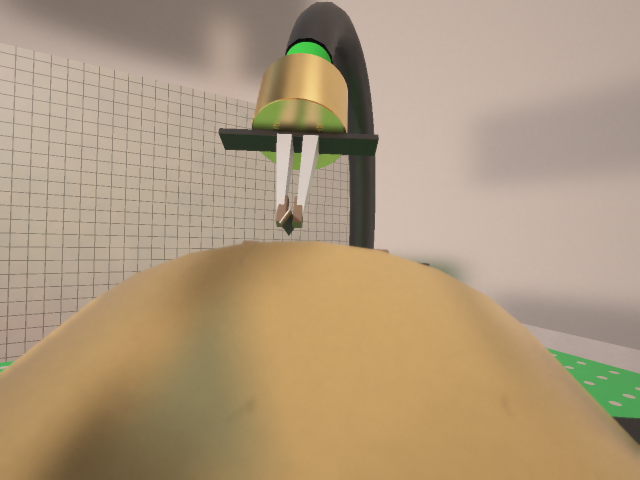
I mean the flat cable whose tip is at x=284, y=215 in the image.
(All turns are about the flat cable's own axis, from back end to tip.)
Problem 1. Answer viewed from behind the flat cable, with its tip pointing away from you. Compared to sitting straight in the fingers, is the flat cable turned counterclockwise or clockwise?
Counterclockwise
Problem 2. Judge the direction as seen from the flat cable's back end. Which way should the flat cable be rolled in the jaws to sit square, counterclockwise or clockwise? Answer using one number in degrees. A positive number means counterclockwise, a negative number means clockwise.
-32
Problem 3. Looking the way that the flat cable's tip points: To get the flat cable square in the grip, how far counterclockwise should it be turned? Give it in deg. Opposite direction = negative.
-32
